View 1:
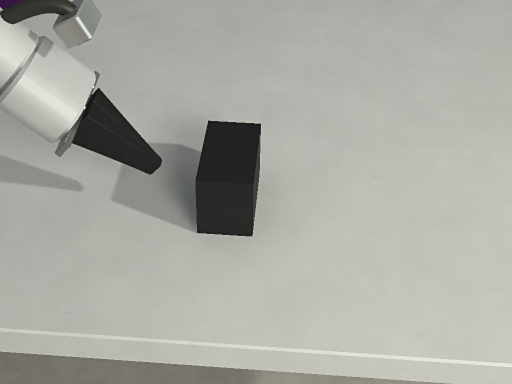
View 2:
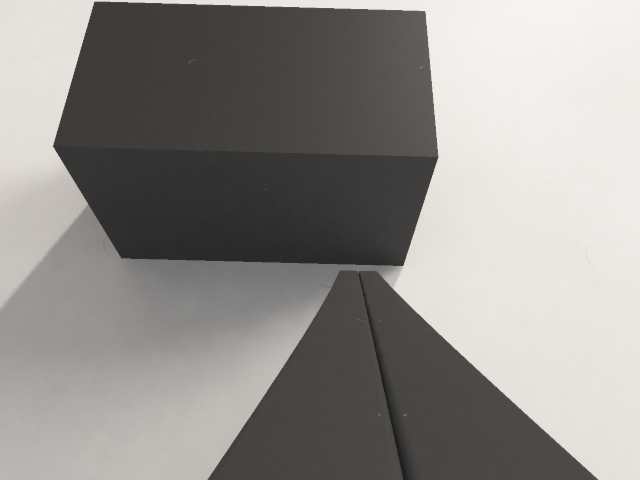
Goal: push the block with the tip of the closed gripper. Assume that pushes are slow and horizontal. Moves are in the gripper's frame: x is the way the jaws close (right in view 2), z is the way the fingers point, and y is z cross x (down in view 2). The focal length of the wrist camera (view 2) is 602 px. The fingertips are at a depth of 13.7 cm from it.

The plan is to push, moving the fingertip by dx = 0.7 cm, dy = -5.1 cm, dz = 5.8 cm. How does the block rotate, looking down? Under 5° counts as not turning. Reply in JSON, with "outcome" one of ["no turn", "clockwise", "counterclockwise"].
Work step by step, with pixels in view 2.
The push goes from (356, 302) to (376, 52).
In view 2, it goes mostly up.
The center of mass is at (261, 144). Projected to the push's height, it's at (254, 83).
The push's line passes right of the center of mass.
Pushing up, right of the center of mass, turns it counterclockwise.
Answer: {"outcome": "counterclockwise"}

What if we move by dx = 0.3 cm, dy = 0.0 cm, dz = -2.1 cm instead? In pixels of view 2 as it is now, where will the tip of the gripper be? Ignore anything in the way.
(379, 351)

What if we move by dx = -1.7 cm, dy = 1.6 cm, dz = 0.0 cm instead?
(280, 361)
